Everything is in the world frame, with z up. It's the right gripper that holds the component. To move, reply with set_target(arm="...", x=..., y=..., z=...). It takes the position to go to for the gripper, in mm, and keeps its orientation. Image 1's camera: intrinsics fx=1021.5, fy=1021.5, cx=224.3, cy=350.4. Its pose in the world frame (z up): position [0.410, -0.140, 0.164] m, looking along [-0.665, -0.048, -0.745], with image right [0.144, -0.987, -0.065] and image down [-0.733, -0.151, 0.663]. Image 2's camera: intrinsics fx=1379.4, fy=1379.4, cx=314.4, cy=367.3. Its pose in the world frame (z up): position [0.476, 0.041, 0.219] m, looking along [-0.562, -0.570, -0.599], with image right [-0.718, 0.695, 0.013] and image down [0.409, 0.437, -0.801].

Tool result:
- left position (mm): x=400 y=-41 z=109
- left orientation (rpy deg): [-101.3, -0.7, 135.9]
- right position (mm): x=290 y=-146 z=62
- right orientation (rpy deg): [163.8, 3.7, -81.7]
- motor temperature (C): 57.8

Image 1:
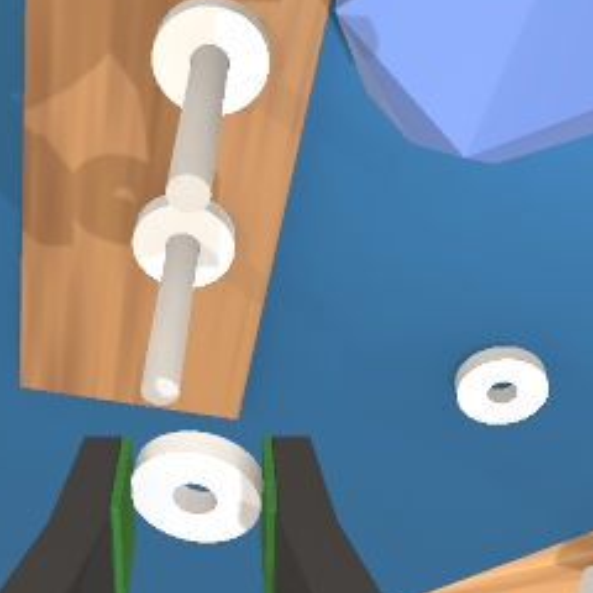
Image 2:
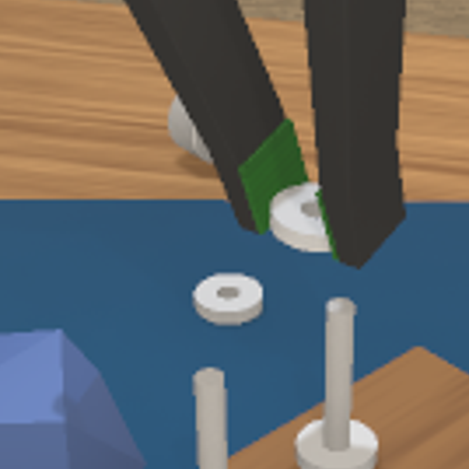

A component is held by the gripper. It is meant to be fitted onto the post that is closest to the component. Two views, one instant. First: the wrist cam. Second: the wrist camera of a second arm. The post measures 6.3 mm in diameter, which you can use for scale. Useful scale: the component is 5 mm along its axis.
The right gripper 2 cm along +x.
set_target(arm="right", x=310, y=-146, z=62)
